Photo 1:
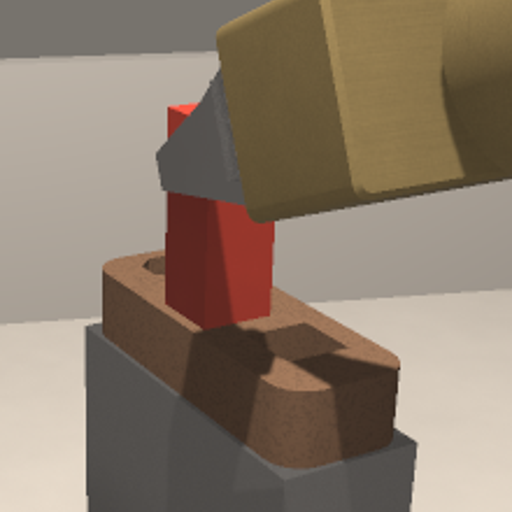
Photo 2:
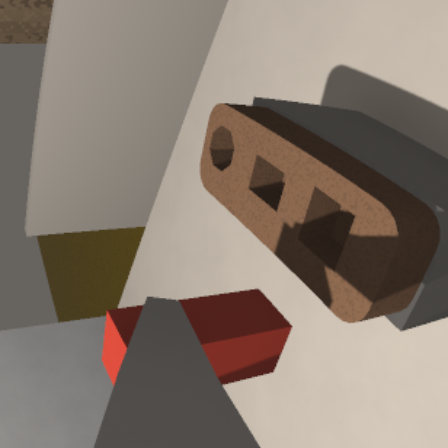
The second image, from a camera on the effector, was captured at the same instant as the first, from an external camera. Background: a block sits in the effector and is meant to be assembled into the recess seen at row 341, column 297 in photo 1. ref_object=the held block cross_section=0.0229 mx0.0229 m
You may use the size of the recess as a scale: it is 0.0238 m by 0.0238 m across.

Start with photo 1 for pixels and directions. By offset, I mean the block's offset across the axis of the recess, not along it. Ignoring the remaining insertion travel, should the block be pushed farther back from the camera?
Yes.
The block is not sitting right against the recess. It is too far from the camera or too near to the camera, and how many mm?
Too near to the camera, by 29.5 mm.
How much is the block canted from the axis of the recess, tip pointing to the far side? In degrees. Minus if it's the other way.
0.0
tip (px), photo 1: (216, 309)
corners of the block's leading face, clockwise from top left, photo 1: (164, 303), (228, 290), (270, 315), (204, 330)
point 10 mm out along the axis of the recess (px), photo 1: (298, 313)
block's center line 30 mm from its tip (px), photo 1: (220, 214)
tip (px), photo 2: (266, 330)
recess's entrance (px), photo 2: (324, 228)
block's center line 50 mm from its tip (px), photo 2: (144, 353)
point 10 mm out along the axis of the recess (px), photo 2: (305, 229)
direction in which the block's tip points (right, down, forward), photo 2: [0.91, -0.12, 0.39]
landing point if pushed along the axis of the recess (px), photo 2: (309, 321)
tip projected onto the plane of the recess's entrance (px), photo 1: (214, 375)
